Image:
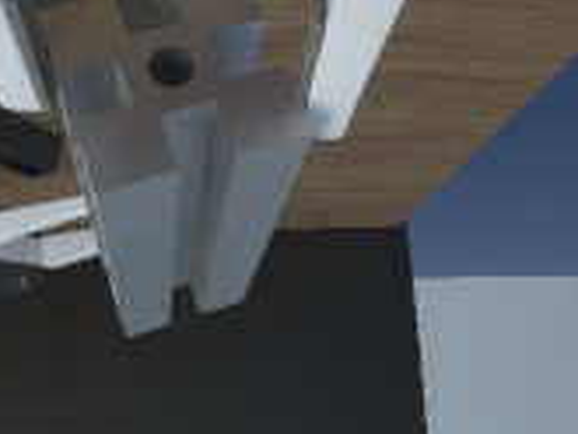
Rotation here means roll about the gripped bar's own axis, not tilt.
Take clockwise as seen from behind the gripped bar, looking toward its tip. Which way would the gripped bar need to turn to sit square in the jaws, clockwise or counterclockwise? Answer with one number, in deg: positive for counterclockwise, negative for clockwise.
-25

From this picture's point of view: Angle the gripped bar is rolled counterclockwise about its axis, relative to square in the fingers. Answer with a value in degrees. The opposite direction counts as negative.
+25

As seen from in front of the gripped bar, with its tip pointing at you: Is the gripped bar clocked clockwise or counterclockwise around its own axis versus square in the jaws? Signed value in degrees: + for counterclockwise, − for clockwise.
-25

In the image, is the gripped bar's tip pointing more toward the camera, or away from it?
Away
